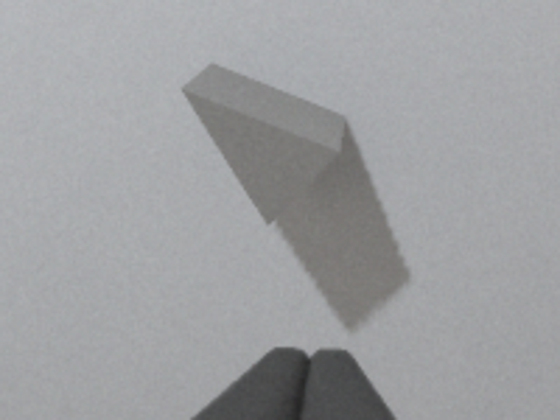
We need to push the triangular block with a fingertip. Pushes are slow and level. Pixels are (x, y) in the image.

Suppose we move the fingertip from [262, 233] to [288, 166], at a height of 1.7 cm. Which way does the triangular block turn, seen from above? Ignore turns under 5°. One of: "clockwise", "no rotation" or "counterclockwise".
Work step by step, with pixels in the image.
In the image, it goes mostly up.
The center of mass is at [272, 137].
The push's line passes right of the center of mass.
Pushing up, right of the center of mass, turns it counterclockwise.
Answer: counterclockwise
